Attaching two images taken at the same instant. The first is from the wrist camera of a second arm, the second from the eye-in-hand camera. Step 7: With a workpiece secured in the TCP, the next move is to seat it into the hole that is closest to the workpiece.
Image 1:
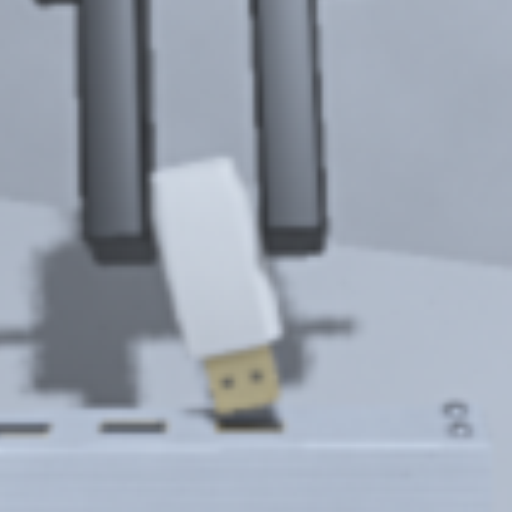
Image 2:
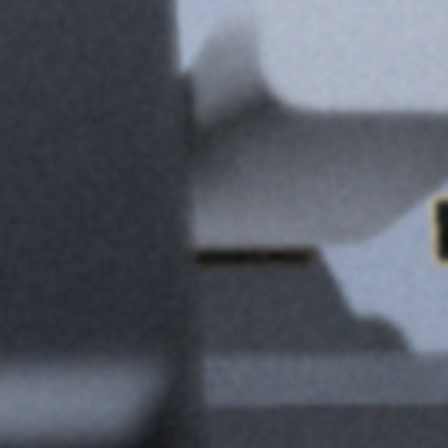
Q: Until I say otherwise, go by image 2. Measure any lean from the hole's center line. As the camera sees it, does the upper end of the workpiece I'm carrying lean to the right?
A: Yes
